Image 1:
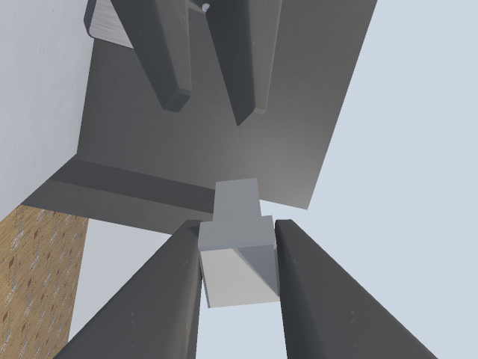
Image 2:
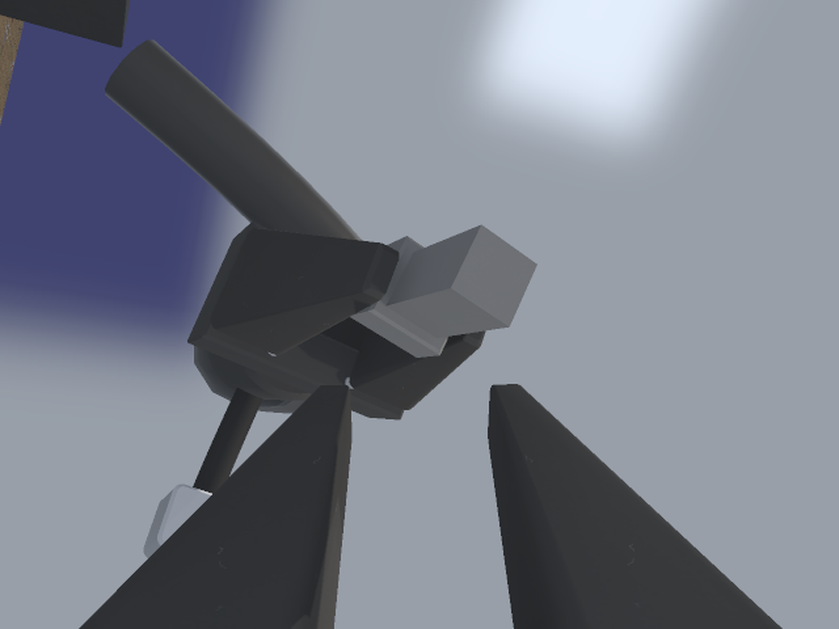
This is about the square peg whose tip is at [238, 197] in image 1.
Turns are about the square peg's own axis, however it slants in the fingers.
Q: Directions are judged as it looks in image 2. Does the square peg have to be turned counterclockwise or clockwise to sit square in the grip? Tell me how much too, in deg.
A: counterclockwise, 6°
